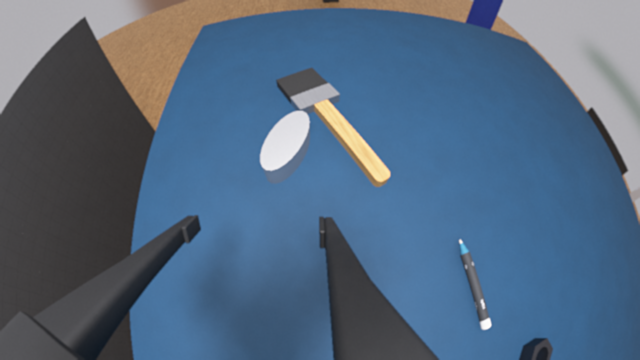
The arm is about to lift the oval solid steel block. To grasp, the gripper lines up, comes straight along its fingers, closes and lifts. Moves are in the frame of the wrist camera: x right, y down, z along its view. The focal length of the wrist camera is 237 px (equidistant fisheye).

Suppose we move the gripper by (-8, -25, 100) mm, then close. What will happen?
It slips out as the fingers close.

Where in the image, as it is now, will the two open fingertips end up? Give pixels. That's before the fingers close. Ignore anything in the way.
(241, 178) and (311, 177)

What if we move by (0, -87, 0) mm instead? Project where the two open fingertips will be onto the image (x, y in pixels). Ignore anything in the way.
(206, 73) and (319, 65)

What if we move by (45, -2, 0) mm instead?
(277, 222) and (403, 219)

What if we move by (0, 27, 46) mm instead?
(231, 247) and (319, 249)

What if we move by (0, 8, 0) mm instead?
(201, 235) and (319, 239)
